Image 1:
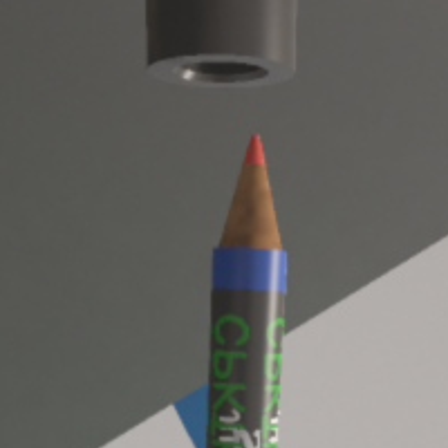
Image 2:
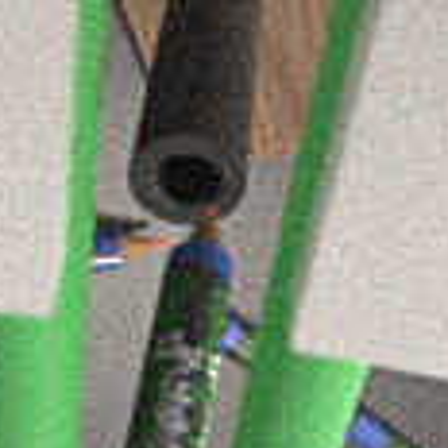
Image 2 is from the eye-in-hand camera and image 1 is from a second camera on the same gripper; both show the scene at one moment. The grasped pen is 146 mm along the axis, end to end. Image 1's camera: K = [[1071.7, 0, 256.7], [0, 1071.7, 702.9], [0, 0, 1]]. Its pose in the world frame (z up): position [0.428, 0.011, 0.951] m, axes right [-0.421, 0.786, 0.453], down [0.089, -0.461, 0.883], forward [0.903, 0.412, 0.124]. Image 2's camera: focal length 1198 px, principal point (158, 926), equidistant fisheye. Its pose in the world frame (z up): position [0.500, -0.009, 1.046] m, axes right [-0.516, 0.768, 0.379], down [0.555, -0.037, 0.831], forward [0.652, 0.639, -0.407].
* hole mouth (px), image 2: (186, 182)
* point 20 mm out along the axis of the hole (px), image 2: (173, 268)
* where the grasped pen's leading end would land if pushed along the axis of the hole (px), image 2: (214, 183)
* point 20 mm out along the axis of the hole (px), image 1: (222, 259)
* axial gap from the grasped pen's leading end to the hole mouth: 6.6 mm
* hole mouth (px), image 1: (221, 72)
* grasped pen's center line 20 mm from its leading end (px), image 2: (192, 301)
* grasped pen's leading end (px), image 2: (211, 210)
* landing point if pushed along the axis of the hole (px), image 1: (255, 72)

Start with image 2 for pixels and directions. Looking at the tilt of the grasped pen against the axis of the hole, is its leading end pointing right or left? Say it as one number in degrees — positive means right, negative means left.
2

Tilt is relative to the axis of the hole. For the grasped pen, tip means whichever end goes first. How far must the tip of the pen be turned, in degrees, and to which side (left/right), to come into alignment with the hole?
2 degrees, left
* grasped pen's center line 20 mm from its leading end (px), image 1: (247, 316)
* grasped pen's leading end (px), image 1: (254, 135)

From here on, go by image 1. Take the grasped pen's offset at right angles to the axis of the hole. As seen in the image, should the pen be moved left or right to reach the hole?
Left

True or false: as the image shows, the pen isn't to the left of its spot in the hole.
True
